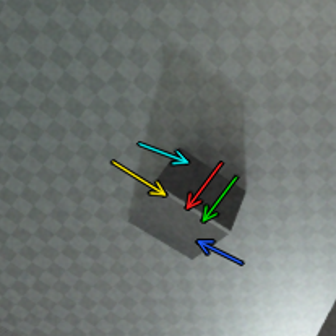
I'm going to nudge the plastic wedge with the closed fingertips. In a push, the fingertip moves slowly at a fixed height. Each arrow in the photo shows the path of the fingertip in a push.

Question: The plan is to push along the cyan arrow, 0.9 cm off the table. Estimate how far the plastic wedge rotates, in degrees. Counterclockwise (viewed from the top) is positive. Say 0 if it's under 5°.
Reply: -28
